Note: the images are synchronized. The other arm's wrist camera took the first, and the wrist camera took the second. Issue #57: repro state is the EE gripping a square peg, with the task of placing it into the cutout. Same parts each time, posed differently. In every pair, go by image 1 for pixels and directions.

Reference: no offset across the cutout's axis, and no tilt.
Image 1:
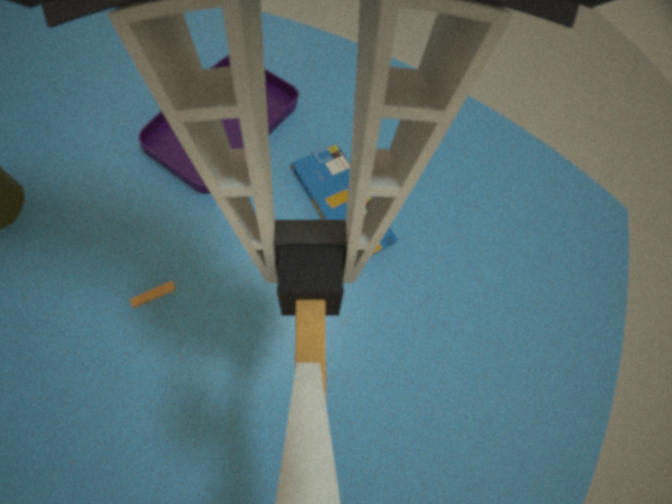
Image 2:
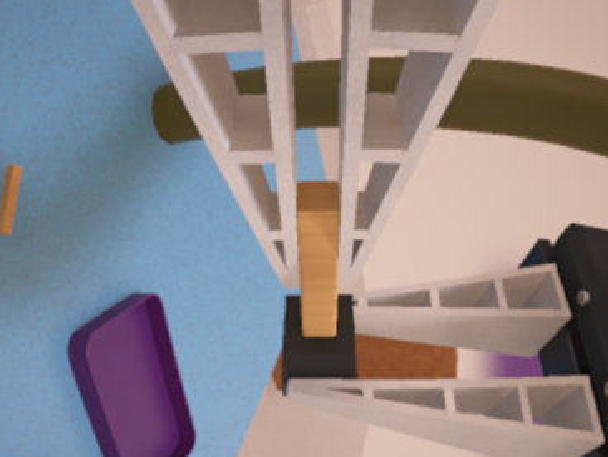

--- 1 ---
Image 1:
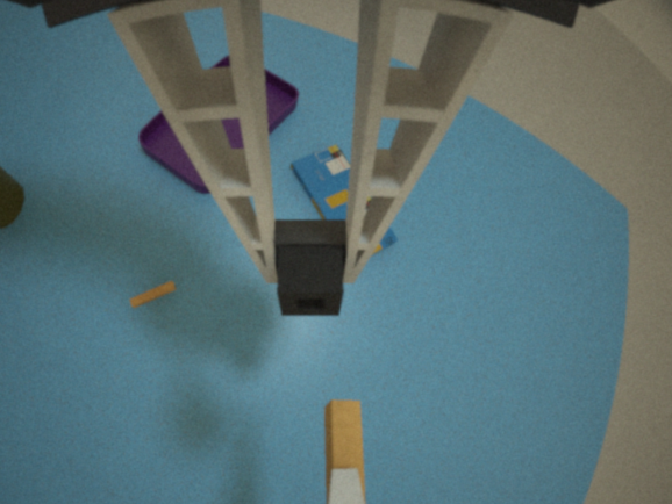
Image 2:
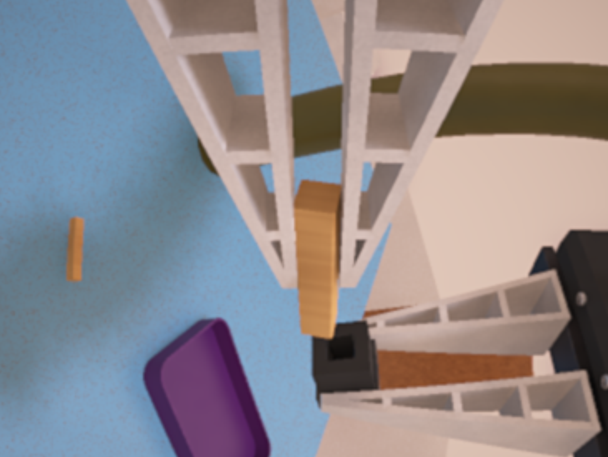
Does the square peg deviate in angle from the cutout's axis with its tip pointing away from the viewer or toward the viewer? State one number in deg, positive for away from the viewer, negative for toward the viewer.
10
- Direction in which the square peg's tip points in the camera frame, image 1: [-0.01, -0.83, 0.56]

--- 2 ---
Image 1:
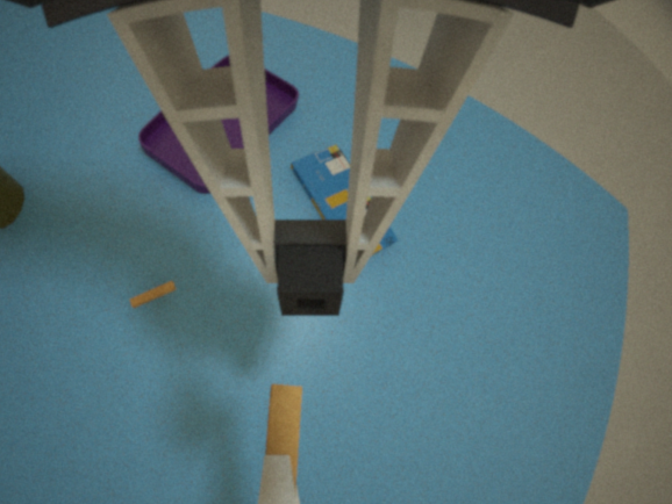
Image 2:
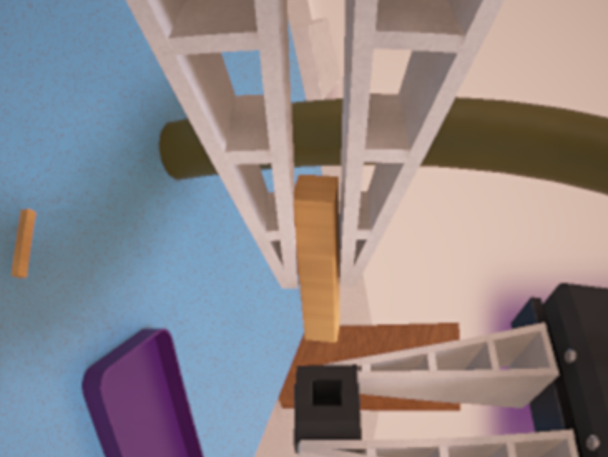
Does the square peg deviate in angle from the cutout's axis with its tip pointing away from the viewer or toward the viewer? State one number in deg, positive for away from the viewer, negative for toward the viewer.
-1
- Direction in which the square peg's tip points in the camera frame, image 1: [0.06, -0.92, 0.40]

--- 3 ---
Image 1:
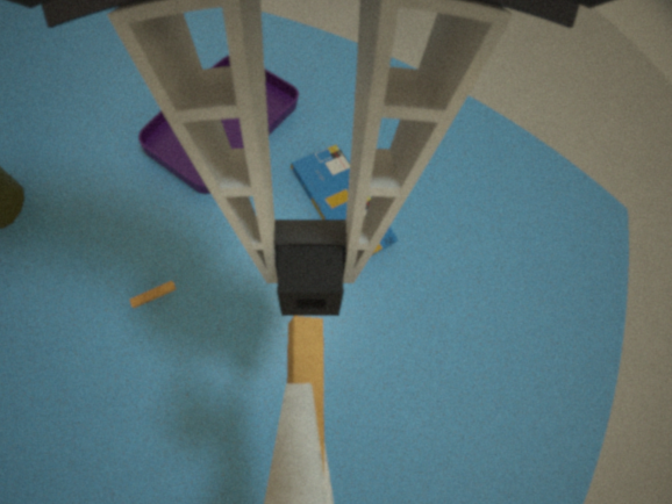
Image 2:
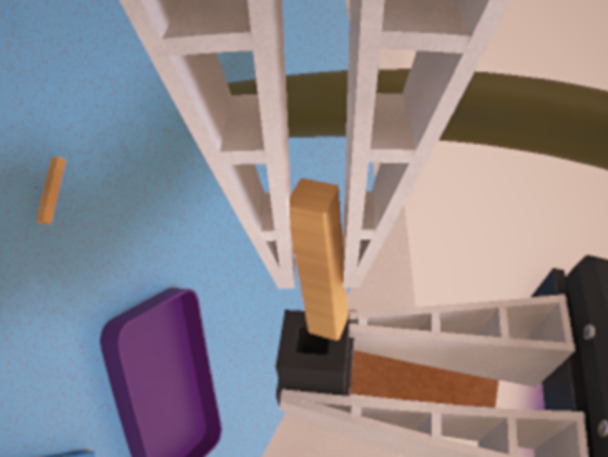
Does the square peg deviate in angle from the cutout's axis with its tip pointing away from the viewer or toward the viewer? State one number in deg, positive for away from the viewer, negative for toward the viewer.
-2
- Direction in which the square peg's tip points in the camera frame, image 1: [0.00, -0.93, 0.38]

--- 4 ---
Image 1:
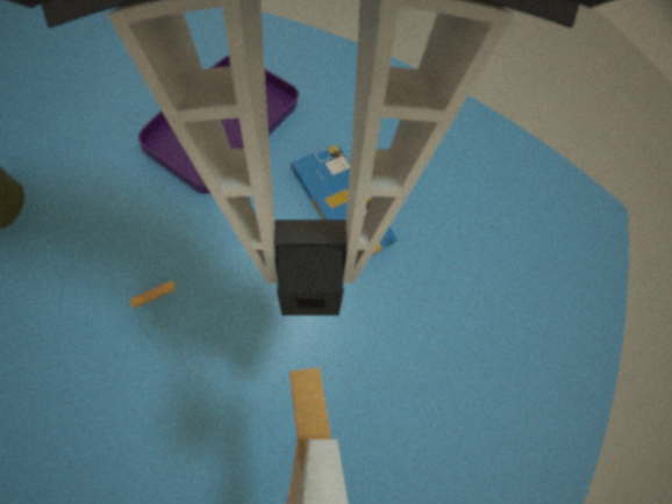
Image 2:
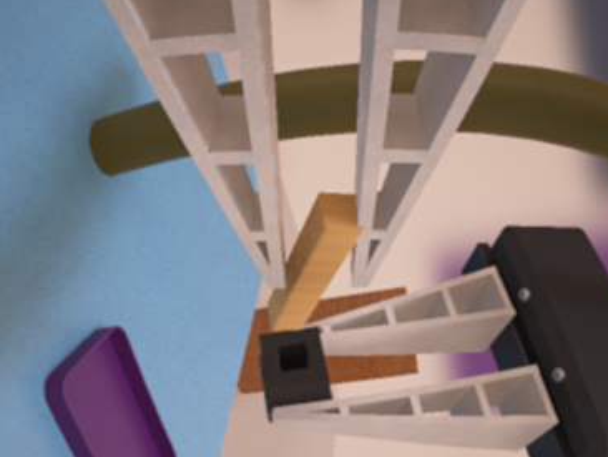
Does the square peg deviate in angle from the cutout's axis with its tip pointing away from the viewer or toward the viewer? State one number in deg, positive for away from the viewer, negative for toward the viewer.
16
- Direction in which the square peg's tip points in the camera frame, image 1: [-0.13, -0.75, 0.65]

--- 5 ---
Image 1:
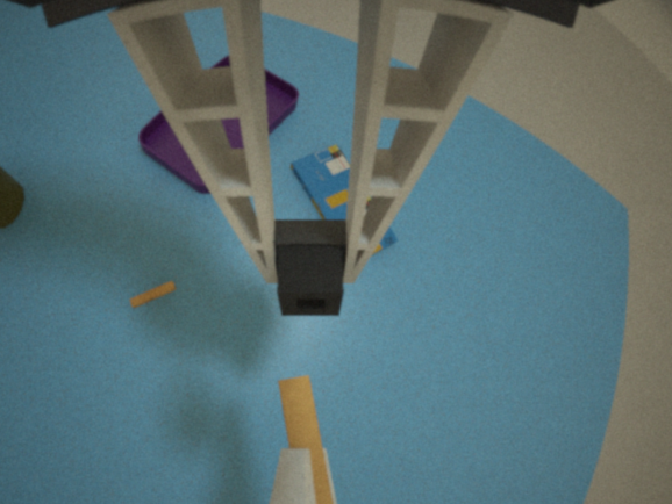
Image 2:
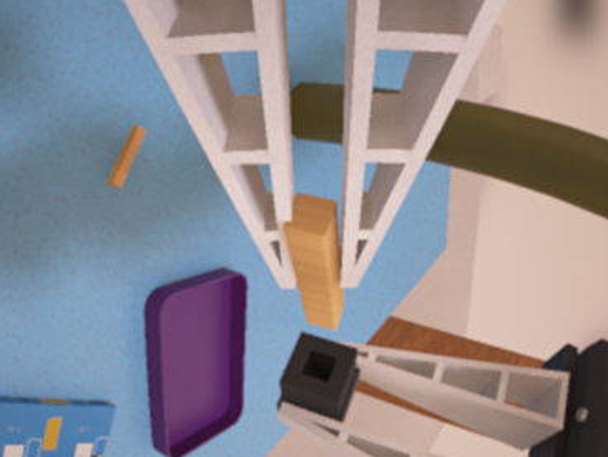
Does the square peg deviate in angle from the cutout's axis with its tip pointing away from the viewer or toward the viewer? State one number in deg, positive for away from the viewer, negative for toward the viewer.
0
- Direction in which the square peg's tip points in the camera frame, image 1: [-0.17, -0.90, 0.40]
